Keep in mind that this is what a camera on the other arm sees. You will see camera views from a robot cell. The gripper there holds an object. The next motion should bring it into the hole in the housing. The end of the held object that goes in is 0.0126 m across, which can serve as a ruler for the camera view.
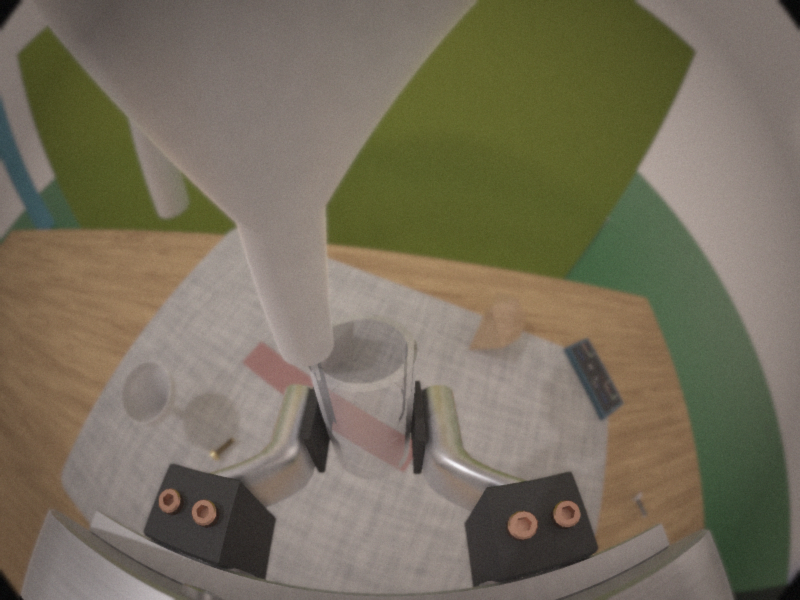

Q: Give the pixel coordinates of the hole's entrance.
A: [361, 347]
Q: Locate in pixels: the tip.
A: [306, 345]
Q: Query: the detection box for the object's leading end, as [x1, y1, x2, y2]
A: [280, 327, 333, 366]
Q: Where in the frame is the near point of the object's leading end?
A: [308, 366]
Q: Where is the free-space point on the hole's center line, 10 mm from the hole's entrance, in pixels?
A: [357, 303]
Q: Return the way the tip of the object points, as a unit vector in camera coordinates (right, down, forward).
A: [-0.03, 0.80, 0.59]
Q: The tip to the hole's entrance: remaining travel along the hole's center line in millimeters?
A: 1.5 mm
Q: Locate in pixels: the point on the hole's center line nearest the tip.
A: [360, 341]
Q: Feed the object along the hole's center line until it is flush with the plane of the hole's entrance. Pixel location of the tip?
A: [308, 351]
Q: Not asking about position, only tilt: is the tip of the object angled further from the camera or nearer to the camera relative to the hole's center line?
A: Further
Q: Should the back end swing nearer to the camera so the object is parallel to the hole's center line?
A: No
